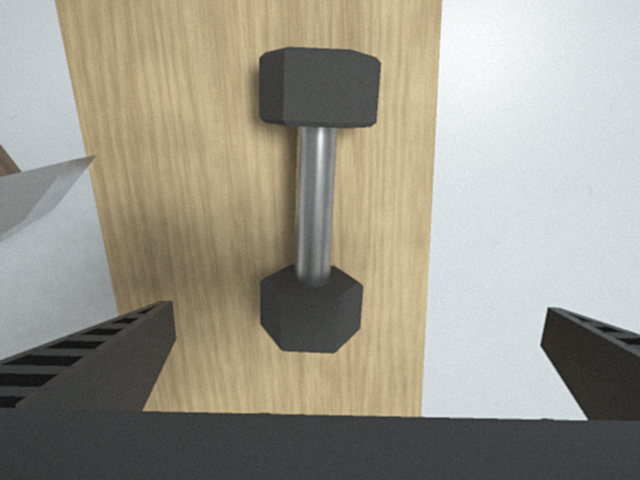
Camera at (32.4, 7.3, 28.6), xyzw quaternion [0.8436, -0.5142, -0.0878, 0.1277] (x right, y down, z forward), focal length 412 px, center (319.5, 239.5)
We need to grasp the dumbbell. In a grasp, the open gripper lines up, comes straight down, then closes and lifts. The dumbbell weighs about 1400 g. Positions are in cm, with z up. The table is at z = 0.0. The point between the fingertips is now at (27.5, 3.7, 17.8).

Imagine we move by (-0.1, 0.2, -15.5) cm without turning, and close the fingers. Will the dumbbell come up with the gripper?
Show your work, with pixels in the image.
Open fingertips: (254, 203) and (420, 206)
Their height above the table: 2.3 cm
Way in: clear.
The fingers overlap it by 1.9 cm from their tips.
Width at the pads: 2.3 cm
Once gripped, the pads press on it head-on.
Weight: about 1400 g
Center of mass: (314, 206), 0.1 cm horizontally from the middle of where it's gripped
The pads can hold that.
Answer: Yes
